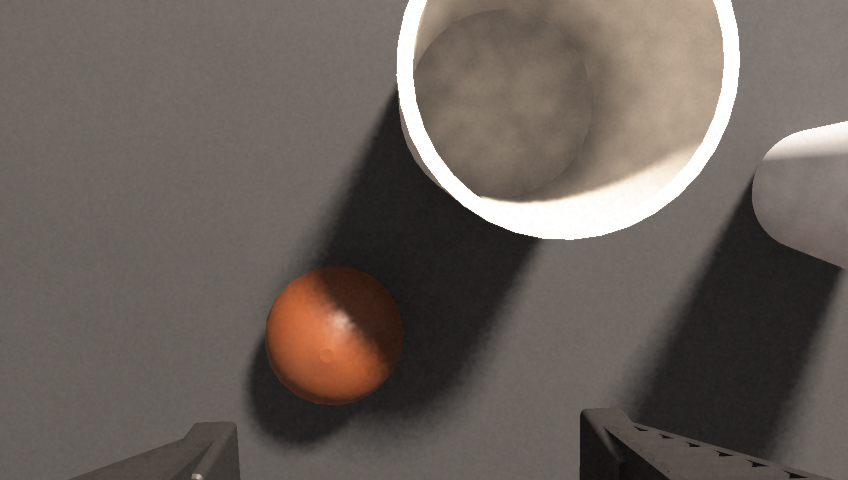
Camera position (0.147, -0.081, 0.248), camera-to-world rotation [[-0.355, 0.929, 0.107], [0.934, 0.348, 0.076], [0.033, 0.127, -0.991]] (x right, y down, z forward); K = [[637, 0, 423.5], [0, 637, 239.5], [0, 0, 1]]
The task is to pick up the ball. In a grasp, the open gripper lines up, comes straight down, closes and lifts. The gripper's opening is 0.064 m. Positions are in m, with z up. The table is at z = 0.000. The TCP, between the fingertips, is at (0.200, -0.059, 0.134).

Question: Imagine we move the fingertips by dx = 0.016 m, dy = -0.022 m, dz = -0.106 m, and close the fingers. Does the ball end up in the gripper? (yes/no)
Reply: yes
